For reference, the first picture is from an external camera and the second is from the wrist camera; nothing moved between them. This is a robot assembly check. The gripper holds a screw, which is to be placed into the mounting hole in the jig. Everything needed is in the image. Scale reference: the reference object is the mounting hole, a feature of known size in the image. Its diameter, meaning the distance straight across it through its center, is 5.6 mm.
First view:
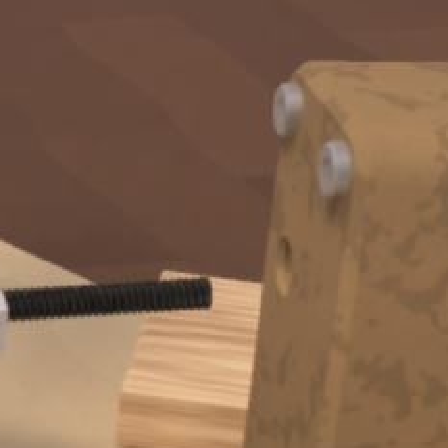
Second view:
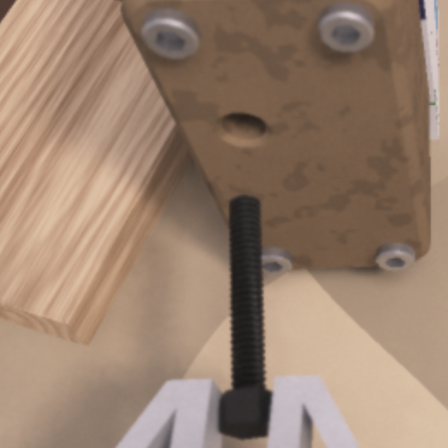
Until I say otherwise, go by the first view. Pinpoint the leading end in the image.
x=207, y=292

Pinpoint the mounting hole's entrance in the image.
x=284, y=266

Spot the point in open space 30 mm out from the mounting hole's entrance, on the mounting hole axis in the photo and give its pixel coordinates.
x=28, y=267

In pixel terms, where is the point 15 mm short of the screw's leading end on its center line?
x=82, y=301

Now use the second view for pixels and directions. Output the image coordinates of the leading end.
x=245, y=202

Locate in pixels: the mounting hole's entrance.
x=243, y=130

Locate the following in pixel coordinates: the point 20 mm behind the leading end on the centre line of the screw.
x=247, y=347

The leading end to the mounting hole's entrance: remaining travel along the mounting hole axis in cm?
0.87 cm

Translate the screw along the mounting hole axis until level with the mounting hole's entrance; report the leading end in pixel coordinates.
x=250, y=146

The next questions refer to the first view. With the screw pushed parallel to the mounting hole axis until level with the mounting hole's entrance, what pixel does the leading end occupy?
x=281, y=292

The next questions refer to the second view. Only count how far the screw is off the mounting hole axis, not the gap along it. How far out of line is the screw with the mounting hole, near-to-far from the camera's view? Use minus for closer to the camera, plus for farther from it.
+3.1 mm

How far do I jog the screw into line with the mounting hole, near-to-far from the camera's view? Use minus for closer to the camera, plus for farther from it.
-3.1 mm

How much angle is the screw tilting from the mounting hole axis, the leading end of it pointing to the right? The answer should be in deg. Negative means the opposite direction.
-6

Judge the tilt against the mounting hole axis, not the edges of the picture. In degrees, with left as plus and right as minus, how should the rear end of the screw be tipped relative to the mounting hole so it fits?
+6°

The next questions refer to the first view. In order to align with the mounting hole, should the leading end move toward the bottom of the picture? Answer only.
No
